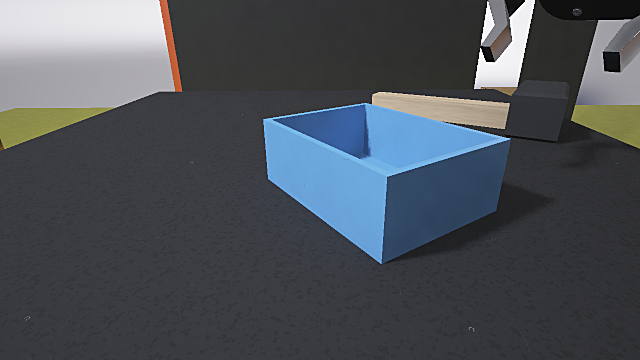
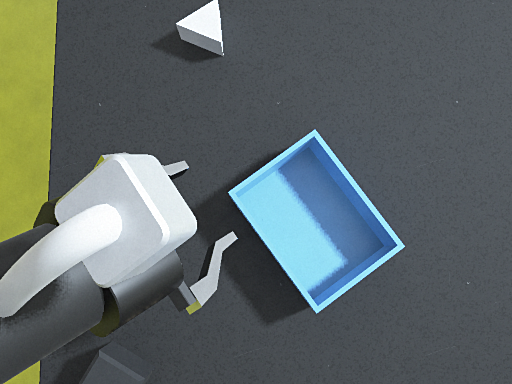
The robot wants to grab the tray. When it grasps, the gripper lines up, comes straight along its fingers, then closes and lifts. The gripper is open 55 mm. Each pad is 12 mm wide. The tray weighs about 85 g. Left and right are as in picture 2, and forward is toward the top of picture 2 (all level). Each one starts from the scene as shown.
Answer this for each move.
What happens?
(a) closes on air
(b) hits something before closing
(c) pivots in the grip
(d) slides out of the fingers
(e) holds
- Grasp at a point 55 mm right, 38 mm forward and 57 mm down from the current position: e
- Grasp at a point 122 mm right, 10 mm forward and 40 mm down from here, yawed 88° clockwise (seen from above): e
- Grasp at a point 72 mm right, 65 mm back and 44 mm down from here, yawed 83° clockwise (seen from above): e
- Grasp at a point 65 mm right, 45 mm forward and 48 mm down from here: e
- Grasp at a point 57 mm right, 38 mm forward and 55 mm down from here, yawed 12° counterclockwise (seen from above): e
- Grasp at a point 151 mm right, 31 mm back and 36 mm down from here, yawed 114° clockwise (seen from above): d
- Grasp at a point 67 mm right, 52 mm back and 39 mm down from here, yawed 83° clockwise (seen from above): e
